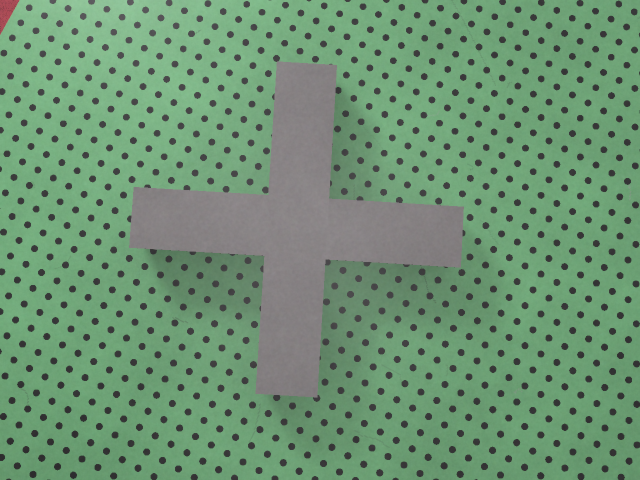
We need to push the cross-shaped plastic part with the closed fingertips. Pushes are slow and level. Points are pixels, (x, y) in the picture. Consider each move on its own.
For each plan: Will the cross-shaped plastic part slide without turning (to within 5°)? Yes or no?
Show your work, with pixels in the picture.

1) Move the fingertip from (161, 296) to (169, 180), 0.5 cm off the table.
Center of mass: (297, 228)
Looking along the push, its line passes 6.9 cm left of the center of mass.
Pushing on the left turns it clockwise.
Answer: No

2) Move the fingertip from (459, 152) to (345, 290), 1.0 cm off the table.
Center of mass: (297, 228)
Looking along the push, its line passes 3.9 cm left of the center of mass.
Pushing on the left turns it clockwise.
Answer: No

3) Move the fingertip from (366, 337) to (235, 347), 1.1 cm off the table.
Center of mass: (297, 228)
Looking along the push, its line passes 5.8 cm left of the center of mass.
Pushing on the left turns it clockwise.
Answer: No

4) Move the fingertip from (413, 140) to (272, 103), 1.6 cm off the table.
Center of mass: (297, 228)
Looking along the push, its line passes 5.8 cm right of the center of mass.
Pushing on the right turns it counterclockwise.
Answer: No

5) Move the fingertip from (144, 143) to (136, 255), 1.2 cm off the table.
Center of mass: (297, 228)
Looking along the push, its line passes 8.1 cm right of the center of mass.
Pushing on the right turns it counterclockwise.
Answer: No
